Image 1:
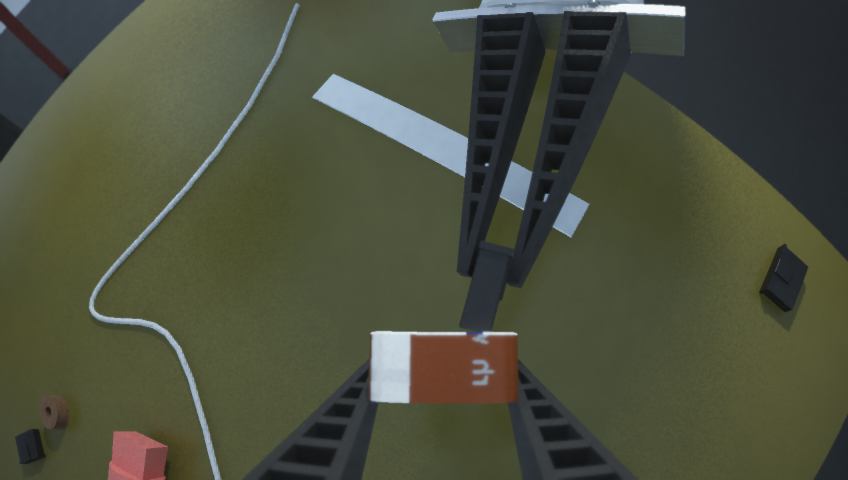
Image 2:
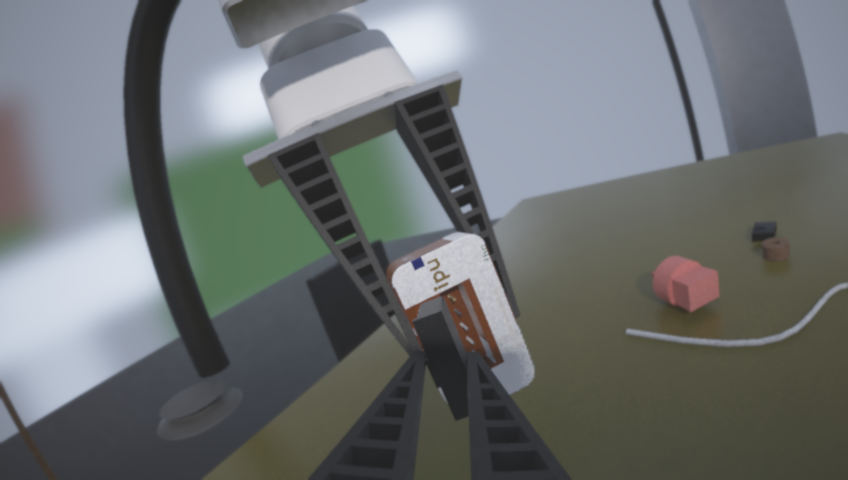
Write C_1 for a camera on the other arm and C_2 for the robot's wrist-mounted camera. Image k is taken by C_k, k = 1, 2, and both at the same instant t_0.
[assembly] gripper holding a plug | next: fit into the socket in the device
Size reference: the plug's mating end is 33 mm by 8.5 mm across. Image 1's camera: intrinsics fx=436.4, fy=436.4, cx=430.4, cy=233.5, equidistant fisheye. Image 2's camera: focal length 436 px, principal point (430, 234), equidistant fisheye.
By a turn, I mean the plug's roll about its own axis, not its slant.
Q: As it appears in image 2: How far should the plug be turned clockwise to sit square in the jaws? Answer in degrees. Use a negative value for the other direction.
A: 23
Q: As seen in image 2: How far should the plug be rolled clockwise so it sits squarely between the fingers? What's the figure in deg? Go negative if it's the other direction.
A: 23
